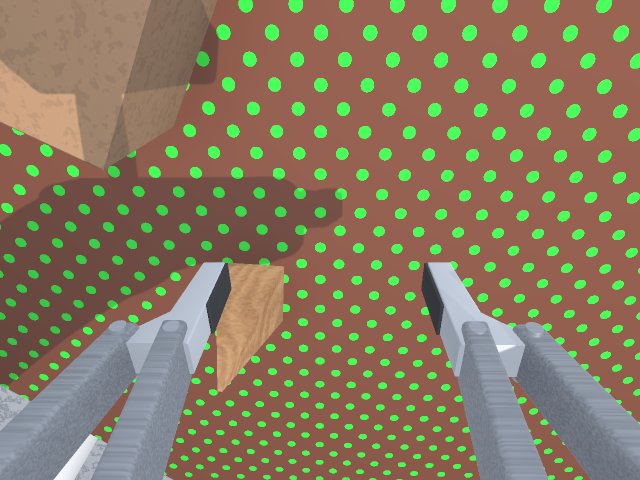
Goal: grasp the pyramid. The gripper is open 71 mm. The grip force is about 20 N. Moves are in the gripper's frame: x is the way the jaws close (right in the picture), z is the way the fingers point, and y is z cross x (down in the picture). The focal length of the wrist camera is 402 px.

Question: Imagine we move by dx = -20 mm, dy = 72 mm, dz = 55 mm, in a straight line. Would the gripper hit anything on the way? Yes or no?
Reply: Yes

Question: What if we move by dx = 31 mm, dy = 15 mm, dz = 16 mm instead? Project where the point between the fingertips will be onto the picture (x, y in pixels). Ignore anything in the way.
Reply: [400, 284]

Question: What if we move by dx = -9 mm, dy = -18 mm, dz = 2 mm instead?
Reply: [297, 229]

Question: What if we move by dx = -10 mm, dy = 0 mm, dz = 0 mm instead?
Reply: [298, 275]
